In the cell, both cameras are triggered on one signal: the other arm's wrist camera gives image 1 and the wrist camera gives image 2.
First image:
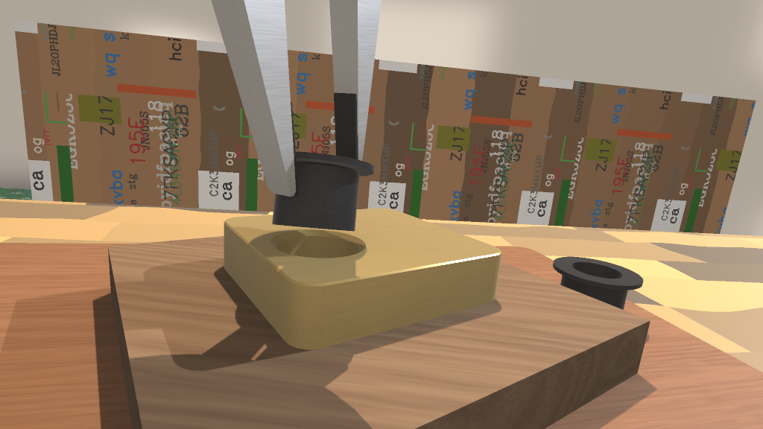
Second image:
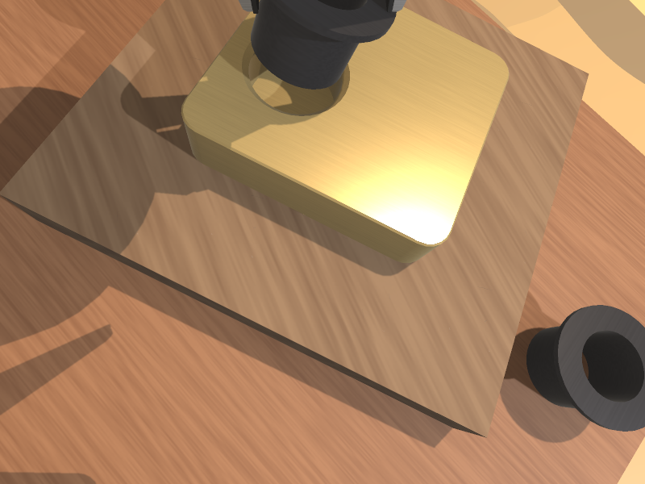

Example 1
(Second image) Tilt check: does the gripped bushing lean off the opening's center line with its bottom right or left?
left

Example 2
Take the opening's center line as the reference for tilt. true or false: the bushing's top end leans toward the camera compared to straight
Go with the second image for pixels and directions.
false

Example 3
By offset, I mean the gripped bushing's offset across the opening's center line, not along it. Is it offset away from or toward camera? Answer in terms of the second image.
Away

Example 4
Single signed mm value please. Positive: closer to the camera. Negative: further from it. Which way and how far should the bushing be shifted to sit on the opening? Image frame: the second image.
2
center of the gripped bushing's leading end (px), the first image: x=314, y=227
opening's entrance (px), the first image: x=318, y=242
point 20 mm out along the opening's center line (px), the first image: x=321, y=187
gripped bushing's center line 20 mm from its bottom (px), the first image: x=319, y=172
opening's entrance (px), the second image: x=297, y=69
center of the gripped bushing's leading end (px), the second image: x=298, y=50
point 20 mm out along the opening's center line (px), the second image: x=304, y=16
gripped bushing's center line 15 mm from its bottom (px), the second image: x=316, y=6
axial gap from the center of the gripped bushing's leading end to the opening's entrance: 5 mm
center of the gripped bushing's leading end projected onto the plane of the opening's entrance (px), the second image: x=297, y=62
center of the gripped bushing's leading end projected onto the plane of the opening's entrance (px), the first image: x=313, y=241

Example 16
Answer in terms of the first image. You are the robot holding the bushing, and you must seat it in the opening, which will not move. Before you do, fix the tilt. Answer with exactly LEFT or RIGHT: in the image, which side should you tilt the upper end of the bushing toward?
LEFT

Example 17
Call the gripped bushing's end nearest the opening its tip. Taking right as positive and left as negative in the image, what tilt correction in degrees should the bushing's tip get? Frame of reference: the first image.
2°
